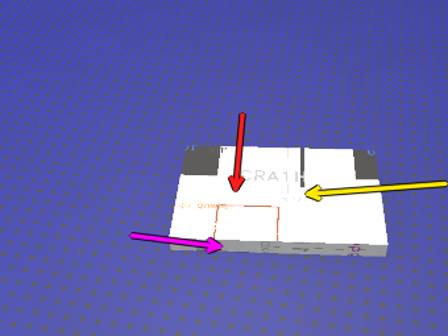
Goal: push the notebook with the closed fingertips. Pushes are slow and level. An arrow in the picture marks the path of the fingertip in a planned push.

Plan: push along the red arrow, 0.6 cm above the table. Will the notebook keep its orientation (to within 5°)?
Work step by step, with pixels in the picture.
The push goes from [242, 114] to [235, 188].
In the picture, it goes mostly down.
The center of mass is at [278, 197].
The push's line passes left of the center of mass.
Pushing down, left of the center of mass, turns it counterclockwise.
Answer: No
